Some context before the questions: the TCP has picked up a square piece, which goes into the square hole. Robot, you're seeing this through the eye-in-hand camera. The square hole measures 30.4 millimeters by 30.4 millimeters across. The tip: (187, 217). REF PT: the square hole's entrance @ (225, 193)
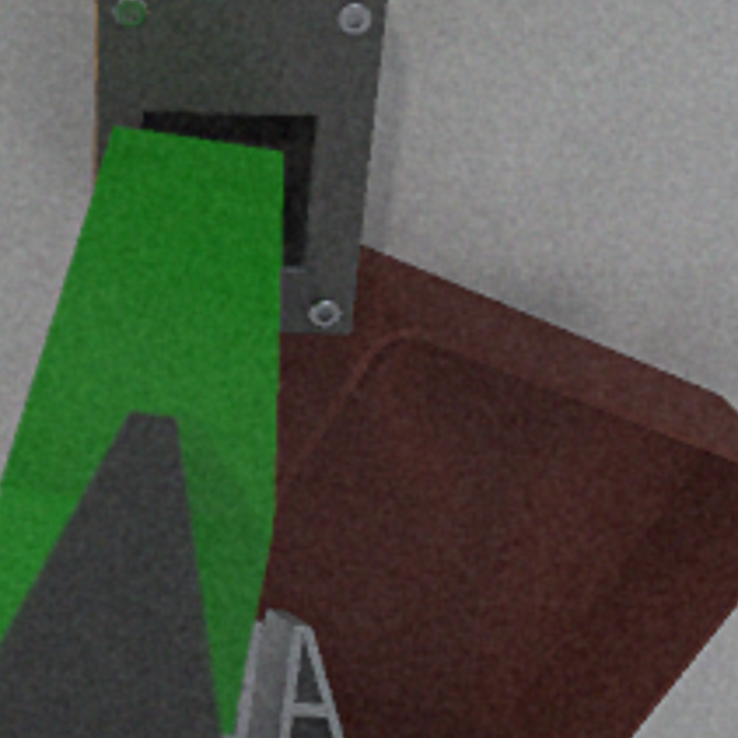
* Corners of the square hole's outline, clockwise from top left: (142, 112), (316, 117), (302, 269), (138, 265)
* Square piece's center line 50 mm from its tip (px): (164, 354)
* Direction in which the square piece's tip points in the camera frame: [0.06, -0.43, 0.90]
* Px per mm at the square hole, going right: 5.6
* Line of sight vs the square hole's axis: 27°
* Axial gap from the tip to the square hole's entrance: 0.0096 m
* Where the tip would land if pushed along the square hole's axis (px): (186, 192)
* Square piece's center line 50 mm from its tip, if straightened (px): (196, 374)
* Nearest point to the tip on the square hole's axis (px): (228, 218)
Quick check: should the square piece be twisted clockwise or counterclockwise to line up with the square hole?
counterclockwise
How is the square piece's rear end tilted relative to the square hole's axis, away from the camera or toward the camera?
Toward
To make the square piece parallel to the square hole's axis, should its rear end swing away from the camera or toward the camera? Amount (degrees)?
Away, 4°
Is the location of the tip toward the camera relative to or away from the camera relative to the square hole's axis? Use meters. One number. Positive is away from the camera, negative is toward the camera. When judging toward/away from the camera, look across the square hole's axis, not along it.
-0.0009
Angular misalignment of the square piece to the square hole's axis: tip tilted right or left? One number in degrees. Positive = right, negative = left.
5
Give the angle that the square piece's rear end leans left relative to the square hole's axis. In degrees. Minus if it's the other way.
5
